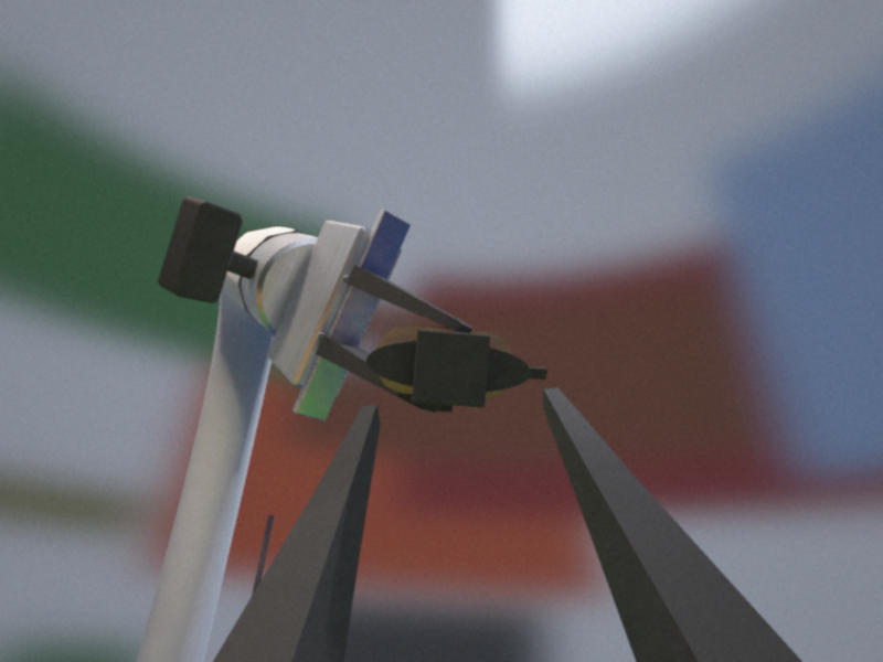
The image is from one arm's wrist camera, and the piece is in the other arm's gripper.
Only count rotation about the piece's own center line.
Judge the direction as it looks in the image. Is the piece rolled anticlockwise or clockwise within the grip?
Anticlockwise
